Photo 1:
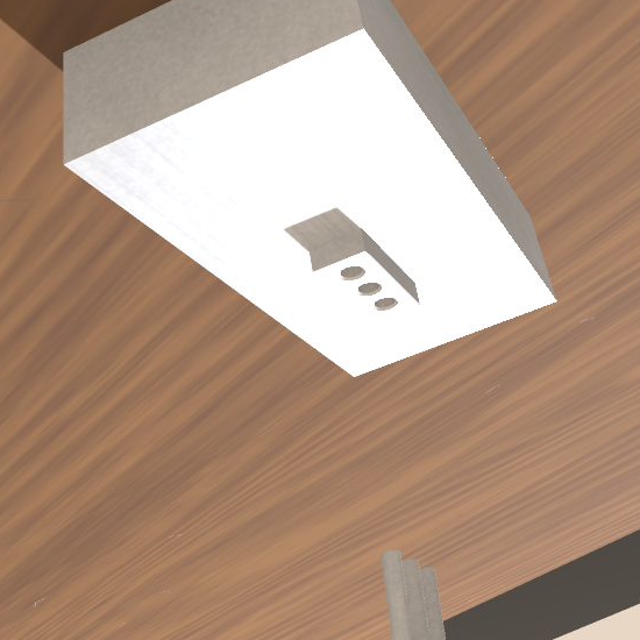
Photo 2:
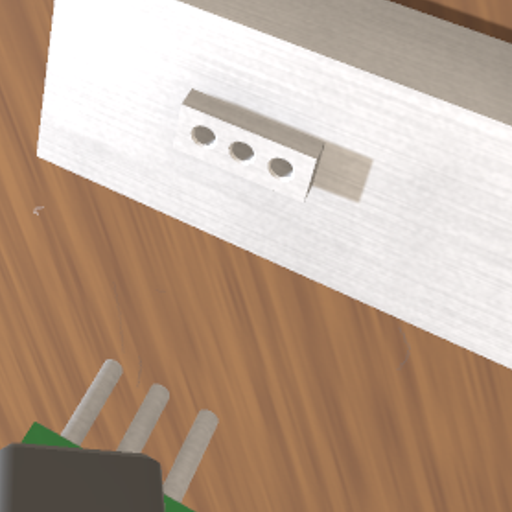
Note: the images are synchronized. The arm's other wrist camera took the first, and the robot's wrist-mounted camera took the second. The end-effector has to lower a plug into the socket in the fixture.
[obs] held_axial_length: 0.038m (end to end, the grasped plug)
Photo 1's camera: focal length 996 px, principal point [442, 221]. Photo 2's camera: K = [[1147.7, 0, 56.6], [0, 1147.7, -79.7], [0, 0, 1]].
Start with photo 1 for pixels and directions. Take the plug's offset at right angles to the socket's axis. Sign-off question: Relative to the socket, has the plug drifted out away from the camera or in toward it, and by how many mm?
In toward the camera, 4.4 mm
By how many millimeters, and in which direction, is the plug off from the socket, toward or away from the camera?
4.4 mm toward the camera
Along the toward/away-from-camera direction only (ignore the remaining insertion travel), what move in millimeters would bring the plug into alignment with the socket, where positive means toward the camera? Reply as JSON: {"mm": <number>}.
{"mm": -4.4}
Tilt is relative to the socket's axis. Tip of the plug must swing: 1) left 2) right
1
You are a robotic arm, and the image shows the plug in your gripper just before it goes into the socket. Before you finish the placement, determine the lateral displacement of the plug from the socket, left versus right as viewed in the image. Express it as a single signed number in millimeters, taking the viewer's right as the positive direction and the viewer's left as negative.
-1.4 mm
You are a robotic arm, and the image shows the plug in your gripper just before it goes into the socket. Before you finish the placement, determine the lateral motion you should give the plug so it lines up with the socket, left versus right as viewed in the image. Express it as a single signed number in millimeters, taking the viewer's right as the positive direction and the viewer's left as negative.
+1.4 mm
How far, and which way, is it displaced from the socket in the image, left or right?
1.4 mm left
